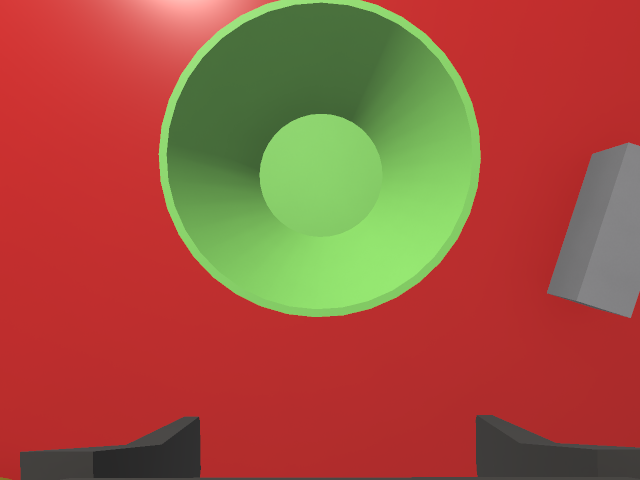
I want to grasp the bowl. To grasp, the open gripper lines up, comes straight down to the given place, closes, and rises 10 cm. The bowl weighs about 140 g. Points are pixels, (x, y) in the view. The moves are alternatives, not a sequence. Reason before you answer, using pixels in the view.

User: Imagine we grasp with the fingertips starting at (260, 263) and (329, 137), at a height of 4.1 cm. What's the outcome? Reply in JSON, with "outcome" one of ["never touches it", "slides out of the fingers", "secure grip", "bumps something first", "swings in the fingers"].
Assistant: Way in: a finger hits the bowl at (239, 263).
Answer: {"outcome": "bumps something first"}

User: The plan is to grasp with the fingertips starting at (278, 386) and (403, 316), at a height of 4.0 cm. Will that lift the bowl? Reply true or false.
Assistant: Way in: clear.
Between the pads: nothing. They close 0.6 cm to the side of it.
Answer: false
